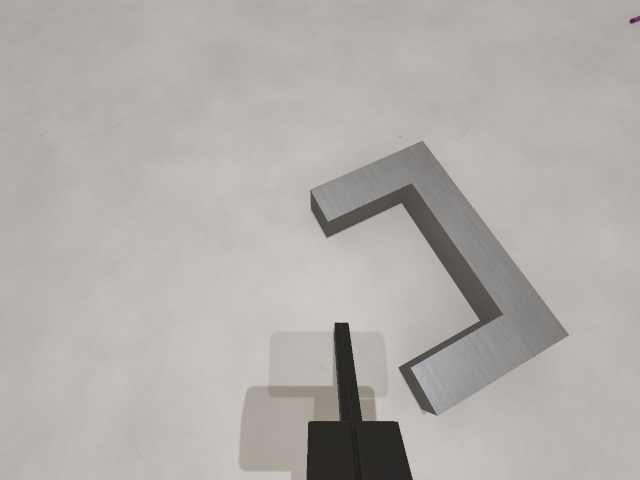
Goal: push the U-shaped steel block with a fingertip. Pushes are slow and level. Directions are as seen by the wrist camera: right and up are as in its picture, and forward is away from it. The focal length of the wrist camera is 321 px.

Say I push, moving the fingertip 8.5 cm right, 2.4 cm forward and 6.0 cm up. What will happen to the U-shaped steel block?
It slides along with almost no turn.
